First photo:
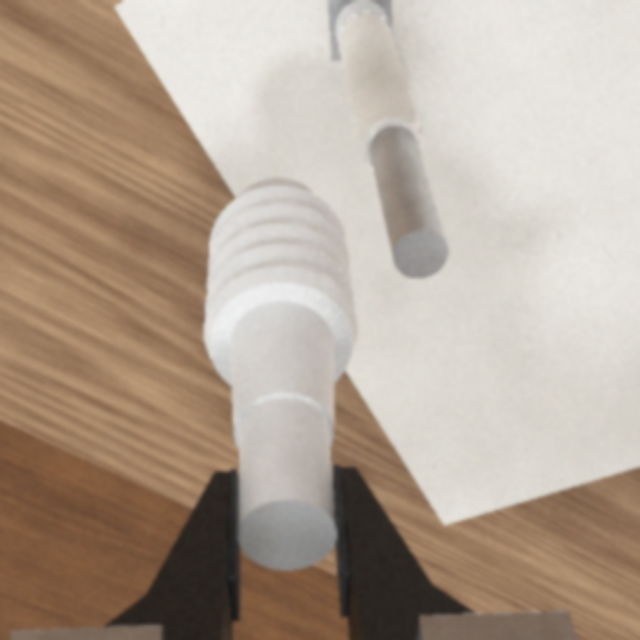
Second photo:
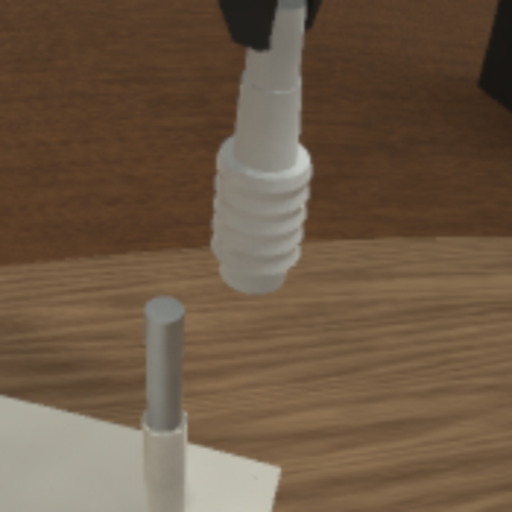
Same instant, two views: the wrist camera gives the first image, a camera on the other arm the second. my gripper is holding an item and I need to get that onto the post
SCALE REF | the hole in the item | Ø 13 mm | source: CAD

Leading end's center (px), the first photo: [277, 224]
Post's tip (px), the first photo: [420, 254]
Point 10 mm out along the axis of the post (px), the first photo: [427, 279]
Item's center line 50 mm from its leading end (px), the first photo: [282, 364]
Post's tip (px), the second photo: [164, 309]
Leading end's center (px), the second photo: [252, 272]
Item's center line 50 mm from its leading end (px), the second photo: [266, 137]
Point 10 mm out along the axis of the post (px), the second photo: [164, 285]
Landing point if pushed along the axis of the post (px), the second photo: [252, 276]
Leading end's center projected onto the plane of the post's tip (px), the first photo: [277, 220]
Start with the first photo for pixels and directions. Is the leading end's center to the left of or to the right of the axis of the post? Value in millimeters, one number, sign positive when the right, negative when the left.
-28.4
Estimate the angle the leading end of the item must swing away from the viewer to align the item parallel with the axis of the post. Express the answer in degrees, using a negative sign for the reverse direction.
-1
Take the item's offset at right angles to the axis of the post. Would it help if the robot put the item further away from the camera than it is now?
Yes
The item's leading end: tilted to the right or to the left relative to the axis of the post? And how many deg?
Right, 1°
